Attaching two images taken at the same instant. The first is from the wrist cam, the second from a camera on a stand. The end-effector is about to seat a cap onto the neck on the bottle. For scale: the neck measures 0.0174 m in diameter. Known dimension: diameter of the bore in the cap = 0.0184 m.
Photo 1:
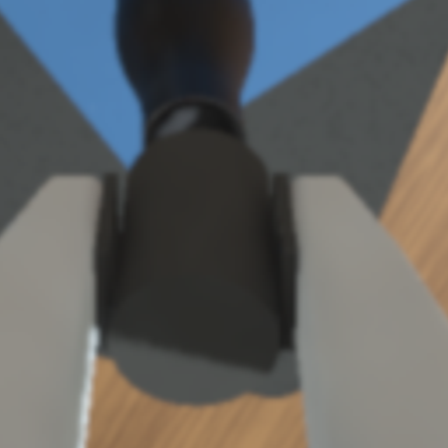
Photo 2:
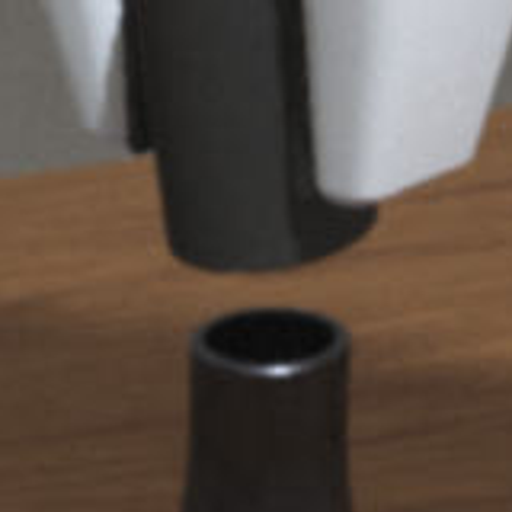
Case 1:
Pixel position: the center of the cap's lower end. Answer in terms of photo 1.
(198,188)
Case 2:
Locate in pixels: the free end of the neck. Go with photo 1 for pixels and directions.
(194,146)
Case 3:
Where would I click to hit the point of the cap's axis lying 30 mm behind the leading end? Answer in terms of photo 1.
(193,339)
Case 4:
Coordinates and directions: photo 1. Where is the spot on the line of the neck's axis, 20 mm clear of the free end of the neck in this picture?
(200,216)
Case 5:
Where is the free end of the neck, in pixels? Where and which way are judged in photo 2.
(269,337)
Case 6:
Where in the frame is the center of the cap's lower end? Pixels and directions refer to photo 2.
(271,228)
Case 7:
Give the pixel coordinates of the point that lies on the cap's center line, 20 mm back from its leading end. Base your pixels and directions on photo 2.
(249,50)
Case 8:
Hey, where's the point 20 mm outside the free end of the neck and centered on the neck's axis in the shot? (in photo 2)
(272,162)
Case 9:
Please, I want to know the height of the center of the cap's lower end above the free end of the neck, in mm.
12.5 mm
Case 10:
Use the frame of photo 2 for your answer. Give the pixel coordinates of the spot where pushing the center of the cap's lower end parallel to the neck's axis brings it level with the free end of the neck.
(269,337)
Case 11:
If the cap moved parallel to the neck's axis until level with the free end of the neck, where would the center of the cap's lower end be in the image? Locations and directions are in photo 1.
(194,146)
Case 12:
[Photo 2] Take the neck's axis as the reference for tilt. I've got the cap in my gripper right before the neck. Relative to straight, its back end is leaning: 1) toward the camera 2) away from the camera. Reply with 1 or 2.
1
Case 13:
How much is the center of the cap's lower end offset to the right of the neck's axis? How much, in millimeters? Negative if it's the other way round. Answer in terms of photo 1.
0.1
